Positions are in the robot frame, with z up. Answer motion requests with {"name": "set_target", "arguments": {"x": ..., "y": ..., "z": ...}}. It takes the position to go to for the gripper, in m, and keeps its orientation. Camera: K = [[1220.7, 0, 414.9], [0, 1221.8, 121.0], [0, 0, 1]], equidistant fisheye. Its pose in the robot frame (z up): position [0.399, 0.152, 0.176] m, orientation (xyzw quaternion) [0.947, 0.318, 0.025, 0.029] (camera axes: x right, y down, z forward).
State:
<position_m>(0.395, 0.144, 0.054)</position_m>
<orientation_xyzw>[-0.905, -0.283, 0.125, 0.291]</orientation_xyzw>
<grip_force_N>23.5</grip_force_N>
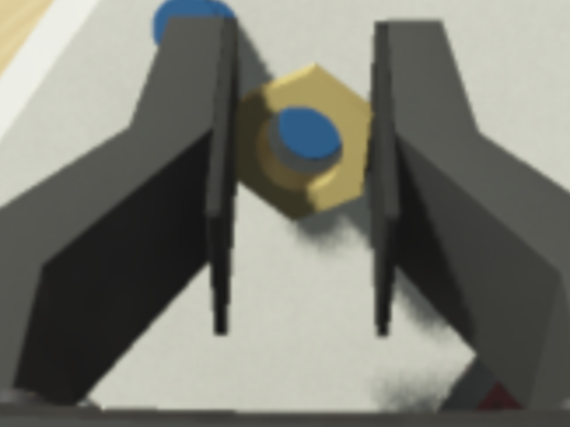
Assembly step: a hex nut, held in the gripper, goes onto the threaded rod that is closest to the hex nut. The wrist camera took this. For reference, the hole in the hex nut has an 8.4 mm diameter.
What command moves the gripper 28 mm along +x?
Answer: {"name": "set_target", "arguments": {"x": 0.423, "y": 0.144, "z": 0.054}}
